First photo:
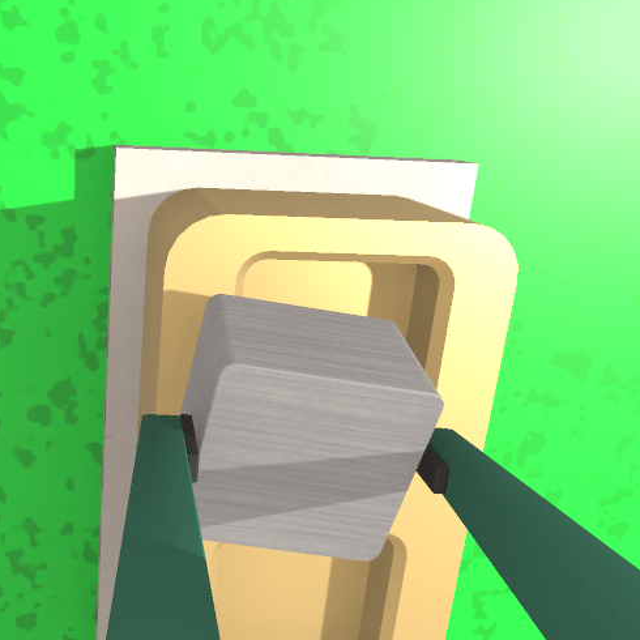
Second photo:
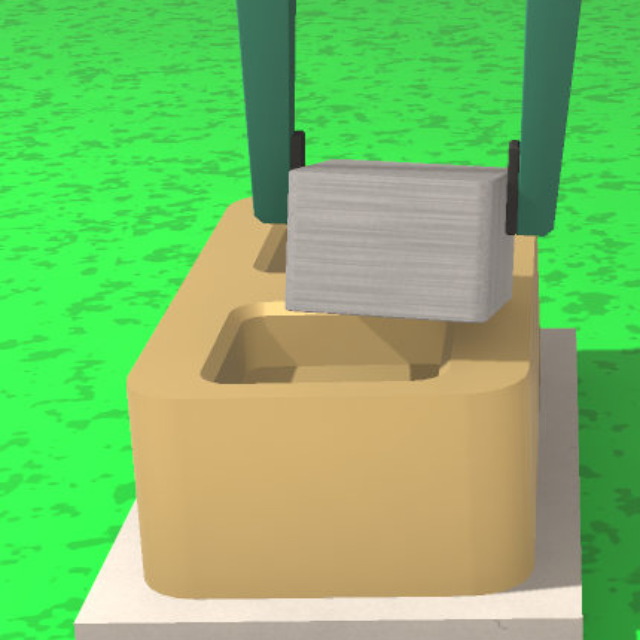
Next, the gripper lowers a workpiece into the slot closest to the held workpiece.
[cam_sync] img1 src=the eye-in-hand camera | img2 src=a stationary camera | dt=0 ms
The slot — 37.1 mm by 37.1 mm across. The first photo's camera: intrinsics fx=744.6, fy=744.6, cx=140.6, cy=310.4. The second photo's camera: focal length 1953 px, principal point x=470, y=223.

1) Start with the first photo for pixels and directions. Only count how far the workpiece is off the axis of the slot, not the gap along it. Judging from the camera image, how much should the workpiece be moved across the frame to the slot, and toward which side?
11.8 mm toward the right
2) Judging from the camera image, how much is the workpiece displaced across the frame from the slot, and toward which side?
11.8 mm toward the left
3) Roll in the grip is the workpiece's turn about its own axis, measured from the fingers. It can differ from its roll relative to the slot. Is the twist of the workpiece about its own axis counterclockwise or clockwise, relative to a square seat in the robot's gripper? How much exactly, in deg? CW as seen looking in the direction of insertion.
Clockwise, 6.7°
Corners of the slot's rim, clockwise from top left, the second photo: x=243, y=305, x=448, y=301, x=435, y=376, x=208, y=380
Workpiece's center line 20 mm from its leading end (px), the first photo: x=301, y=458
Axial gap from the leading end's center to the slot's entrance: 0.49 cm
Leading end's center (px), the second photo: x=402, y=303
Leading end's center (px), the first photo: x=280, y=388
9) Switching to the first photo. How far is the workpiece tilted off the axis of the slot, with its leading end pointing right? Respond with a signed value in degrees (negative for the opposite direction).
4.4
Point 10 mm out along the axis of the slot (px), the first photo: x=355, y=380
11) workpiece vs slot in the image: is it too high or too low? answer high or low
low
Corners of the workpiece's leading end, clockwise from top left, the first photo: x=209, y=291, x=400, y=321, x=343, y=472, x=171, y=448
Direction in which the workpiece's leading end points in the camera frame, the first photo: [0.00, -0.46, 0.89]
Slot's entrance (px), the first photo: x=336, y=360
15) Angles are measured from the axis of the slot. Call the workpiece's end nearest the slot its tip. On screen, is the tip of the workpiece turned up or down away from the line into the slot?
up
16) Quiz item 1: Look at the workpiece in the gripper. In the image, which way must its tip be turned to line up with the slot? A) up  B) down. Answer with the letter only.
B
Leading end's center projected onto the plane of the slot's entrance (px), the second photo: x=403, y=330
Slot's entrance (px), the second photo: x=334, y=338
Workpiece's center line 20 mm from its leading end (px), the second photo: x=406, y=187
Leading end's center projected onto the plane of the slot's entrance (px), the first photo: x=274, y=378
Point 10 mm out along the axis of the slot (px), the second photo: x=331, y=283
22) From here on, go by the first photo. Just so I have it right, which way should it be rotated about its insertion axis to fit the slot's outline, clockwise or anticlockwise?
Anticlockwise
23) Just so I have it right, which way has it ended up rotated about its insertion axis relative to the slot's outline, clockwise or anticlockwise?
Clockwise
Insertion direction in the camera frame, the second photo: [0.04, 0.96, 0.28]
